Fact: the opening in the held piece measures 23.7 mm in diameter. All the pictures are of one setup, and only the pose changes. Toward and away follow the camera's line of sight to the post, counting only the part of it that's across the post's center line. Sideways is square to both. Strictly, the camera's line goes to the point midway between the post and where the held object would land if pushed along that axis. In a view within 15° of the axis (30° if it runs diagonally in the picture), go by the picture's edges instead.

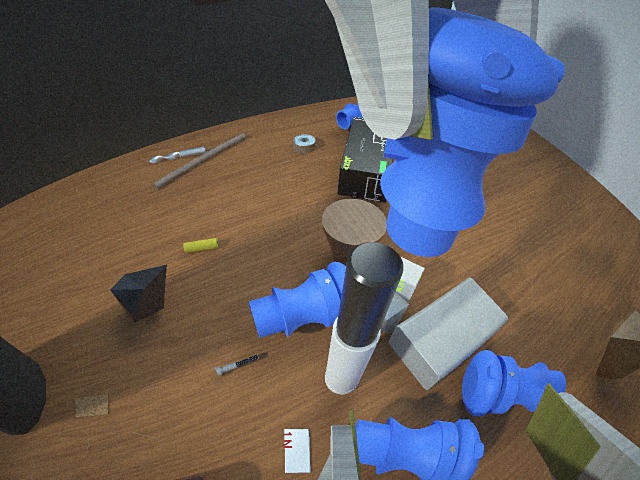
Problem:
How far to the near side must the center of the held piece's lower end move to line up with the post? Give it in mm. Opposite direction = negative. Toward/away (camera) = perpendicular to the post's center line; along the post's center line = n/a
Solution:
17.5
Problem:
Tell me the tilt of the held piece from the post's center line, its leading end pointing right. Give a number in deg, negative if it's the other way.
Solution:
0
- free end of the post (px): (376, 261)
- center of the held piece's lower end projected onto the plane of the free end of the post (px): (416, 239)
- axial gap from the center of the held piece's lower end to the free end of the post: 6.0 mm

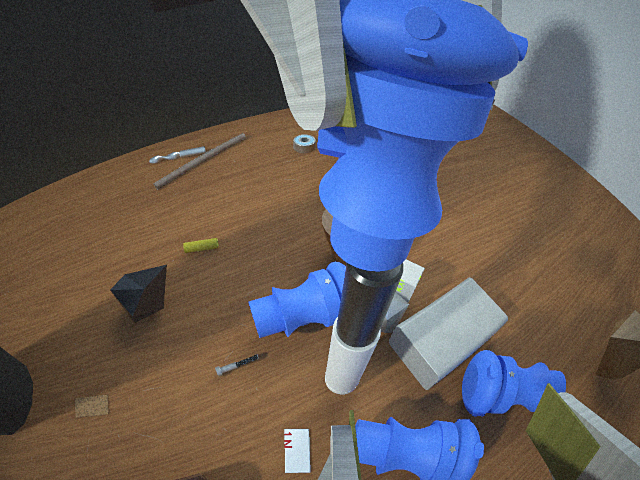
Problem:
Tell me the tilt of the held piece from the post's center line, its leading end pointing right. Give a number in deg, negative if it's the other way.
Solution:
-2
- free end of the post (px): (376, 261)
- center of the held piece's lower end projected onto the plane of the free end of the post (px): (365, 260)
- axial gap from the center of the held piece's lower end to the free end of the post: 10.9 mm

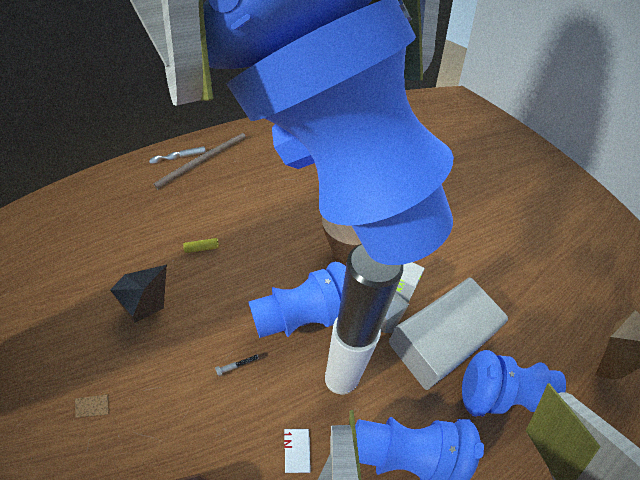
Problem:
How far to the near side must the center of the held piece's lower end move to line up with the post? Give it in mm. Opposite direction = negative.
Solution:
-6.9
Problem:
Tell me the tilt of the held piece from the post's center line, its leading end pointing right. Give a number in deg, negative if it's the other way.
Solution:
33
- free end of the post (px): (376, 261)
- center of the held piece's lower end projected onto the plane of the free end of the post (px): (391, 281)
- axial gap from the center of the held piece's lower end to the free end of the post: 26.3 mm

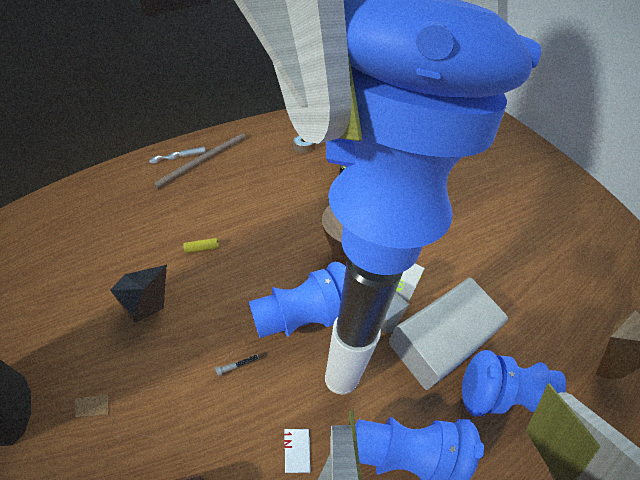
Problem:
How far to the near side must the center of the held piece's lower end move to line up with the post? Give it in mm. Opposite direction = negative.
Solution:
0.0
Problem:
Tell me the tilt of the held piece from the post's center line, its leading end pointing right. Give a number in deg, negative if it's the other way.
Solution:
0
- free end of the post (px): (376, 261)
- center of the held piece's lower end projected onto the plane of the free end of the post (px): (376, 261)
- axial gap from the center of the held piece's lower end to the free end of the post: 10.4 mm

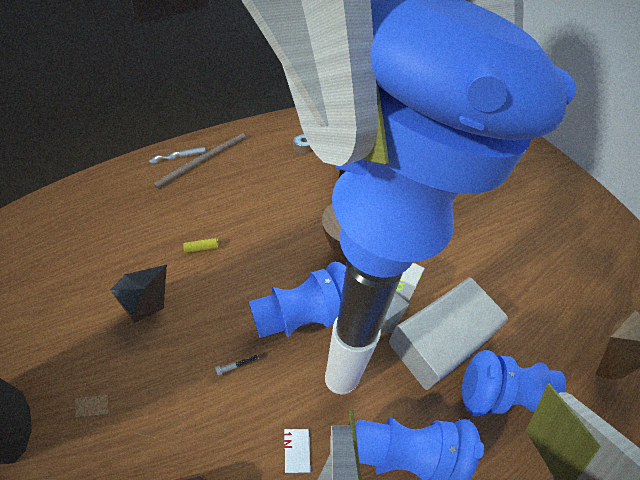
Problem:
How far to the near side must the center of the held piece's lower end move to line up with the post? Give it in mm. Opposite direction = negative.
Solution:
0.1
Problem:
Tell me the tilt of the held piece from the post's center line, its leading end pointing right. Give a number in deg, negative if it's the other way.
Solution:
-7
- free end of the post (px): (376, 261)
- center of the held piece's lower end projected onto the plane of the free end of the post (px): (374, 260)
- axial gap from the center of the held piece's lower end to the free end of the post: 10.4 mm

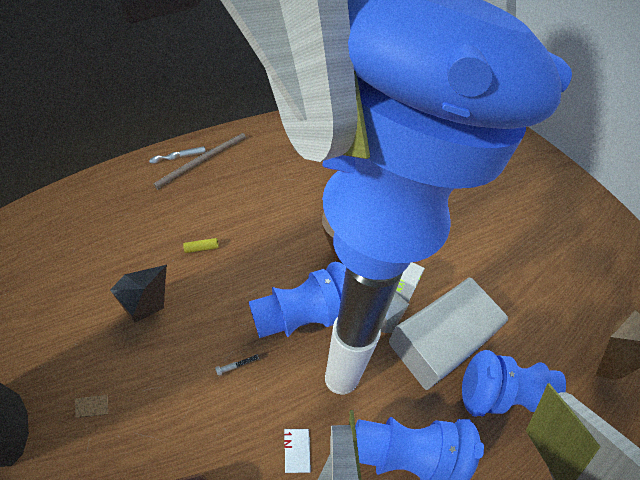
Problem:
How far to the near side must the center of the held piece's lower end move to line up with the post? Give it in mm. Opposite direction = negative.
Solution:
-3.0
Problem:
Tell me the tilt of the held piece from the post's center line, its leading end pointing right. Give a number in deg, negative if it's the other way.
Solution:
-5
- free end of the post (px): (376, 261)
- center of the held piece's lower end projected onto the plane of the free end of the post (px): (368, 265)
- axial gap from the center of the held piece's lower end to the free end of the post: 12.4 mm

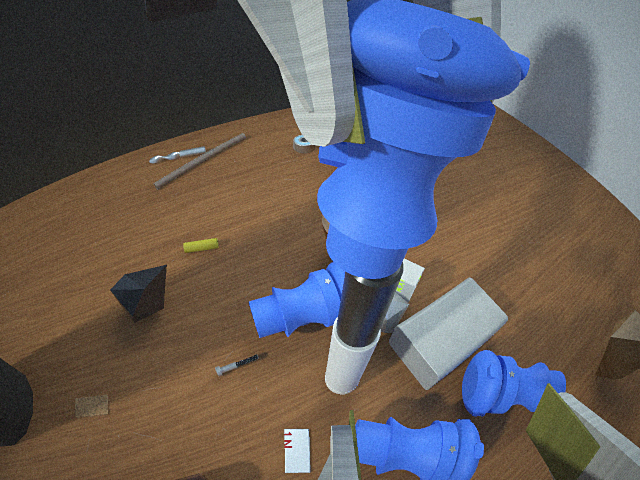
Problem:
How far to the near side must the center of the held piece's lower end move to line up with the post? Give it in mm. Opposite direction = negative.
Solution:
-1.7
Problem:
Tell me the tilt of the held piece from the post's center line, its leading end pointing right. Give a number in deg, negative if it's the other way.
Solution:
-4
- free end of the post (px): (376, 261)
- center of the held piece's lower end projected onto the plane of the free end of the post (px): (362, 261)
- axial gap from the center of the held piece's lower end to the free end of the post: 7.5 mm

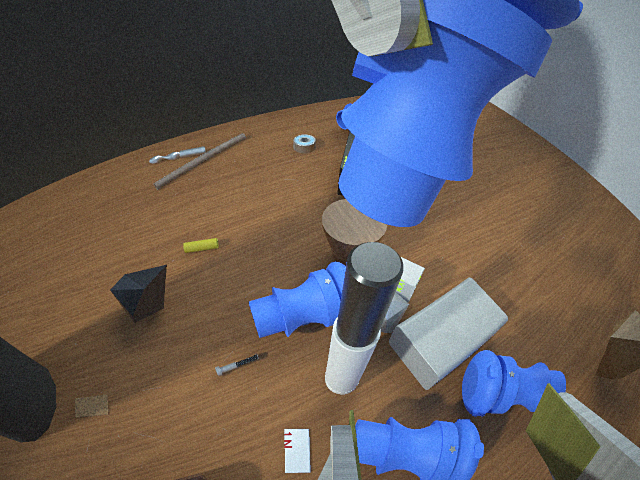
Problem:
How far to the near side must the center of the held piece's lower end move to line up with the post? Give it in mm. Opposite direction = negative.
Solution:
-1.5
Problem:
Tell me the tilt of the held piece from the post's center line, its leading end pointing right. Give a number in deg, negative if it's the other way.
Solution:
-11
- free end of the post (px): (376, 261)
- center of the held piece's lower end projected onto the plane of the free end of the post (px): (367, 262)
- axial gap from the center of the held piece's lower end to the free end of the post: 32.2 mm
